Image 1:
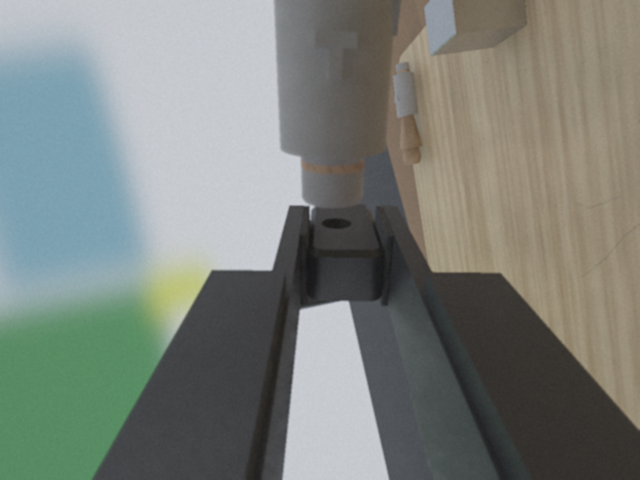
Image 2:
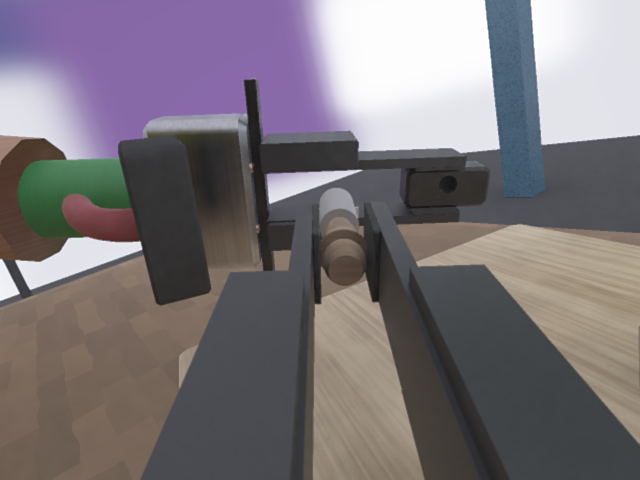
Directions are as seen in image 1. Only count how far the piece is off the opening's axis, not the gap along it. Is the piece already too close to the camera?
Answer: Yes
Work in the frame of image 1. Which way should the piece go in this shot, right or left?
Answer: It should go right.
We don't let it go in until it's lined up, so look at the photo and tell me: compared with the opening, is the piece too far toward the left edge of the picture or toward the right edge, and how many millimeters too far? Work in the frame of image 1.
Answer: Toward the left edge, 1.1 mm
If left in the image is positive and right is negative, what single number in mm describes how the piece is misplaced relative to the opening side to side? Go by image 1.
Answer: +1.1 mm
